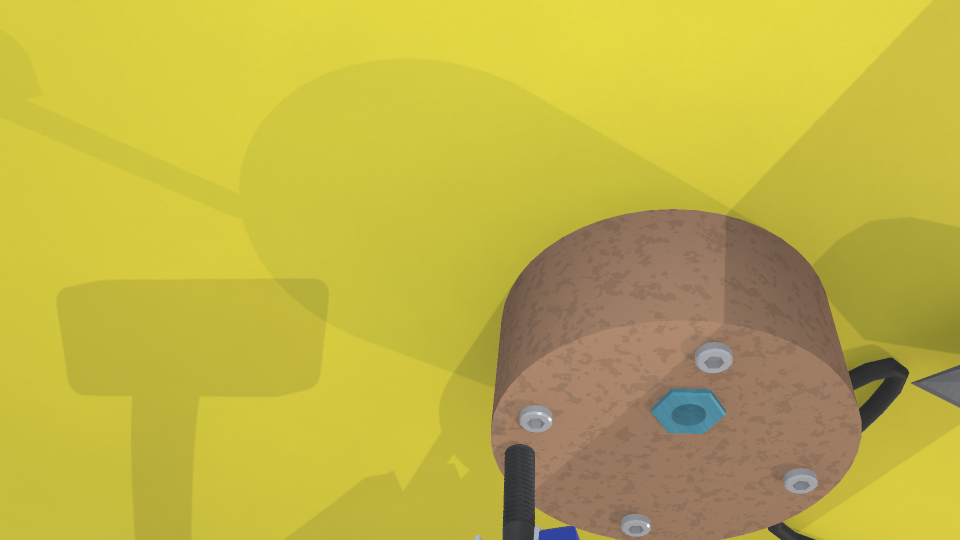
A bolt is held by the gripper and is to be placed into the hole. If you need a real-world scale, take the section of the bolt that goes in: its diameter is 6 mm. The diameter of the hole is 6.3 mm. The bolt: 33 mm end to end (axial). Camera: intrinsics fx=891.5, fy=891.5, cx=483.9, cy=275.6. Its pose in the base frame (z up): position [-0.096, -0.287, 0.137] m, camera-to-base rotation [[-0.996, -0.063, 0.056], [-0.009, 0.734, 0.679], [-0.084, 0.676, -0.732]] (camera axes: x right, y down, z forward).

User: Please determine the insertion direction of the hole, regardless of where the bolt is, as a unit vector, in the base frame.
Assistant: [0.00, 0.00, -1.00]
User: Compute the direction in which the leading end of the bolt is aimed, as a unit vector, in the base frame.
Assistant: [0.04, 0.02, -1.00]
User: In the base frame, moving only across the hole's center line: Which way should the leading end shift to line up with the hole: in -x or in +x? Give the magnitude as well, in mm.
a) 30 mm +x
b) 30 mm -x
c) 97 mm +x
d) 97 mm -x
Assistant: b
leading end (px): [519, 452]
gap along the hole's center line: 2 mm
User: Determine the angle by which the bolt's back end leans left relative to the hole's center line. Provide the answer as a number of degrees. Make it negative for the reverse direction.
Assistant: -2
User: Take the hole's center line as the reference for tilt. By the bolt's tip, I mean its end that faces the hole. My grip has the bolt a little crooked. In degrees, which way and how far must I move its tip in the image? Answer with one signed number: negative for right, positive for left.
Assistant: -2°
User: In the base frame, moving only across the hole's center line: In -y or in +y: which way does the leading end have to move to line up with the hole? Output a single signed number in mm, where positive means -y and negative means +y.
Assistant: 12
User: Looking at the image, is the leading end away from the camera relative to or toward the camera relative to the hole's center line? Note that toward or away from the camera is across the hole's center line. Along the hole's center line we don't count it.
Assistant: away
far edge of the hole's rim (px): [687, 425]
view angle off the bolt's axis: 53°
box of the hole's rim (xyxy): [671, 404, 706, 425]
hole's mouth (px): [688, 415]
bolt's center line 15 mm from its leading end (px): [518, 520]
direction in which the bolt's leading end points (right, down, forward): [0.04, -0.66, 0.75]
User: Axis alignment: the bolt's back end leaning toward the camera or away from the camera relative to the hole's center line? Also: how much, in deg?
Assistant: toward, 1°
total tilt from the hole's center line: 3°
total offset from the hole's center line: 33 mm
